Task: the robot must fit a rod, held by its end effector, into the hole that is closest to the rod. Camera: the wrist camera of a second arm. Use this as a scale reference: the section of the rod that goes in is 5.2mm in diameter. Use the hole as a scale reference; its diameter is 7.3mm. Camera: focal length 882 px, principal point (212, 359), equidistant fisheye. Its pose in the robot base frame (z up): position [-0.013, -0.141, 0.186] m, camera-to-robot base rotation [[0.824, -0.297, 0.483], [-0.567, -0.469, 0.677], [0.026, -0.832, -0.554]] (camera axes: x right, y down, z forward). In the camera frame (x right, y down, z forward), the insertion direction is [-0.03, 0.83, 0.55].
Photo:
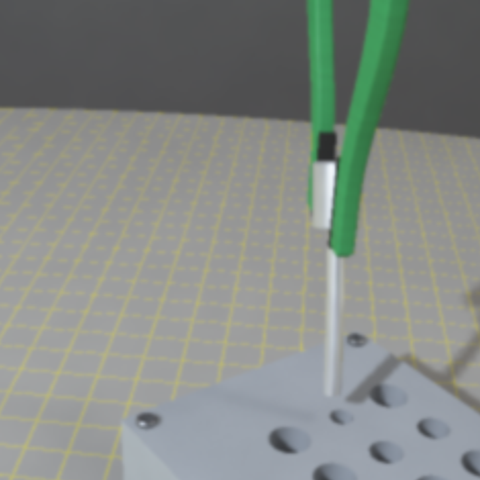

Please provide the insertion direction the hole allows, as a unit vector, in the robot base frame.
[0.00, 0.00, -1.00]
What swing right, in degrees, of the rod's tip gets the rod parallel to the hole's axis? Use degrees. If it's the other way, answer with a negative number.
-5
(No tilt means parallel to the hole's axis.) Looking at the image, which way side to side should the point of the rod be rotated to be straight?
Left
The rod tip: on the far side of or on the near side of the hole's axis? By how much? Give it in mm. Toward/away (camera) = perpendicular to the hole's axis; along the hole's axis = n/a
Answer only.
0.9 mm to the near side
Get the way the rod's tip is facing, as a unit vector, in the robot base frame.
[-0.17, -0.29, -0.94]
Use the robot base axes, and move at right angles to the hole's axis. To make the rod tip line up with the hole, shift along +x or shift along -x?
+x
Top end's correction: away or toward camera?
toward
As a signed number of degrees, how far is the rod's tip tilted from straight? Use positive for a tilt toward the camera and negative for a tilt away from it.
+19°
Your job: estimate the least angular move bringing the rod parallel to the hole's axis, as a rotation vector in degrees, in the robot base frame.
[17, -10, 0]
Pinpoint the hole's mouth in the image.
(341, 416)
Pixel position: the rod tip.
(332, 393)
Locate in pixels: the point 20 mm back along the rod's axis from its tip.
(334, 326)
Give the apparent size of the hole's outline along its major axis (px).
24
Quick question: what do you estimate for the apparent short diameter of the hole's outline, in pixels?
14
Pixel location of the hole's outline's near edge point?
(340, 424)
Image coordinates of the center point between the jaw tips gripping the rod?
(328, 232)
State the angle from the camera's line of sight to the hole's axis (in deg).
53
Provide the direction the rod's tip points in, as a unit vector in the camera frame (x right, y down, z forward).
[0.00, 0.97, 0.25]
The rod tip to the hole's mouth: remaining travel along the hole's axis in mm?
8.7 mm
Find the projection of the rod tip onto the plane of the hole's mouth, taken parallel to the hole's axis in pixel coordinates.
(329, 417)
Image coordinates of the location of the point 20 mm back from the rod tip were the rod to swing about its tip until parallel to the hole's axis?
(339, 335)
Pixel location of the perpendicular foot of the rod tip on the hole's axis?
(344, 393)
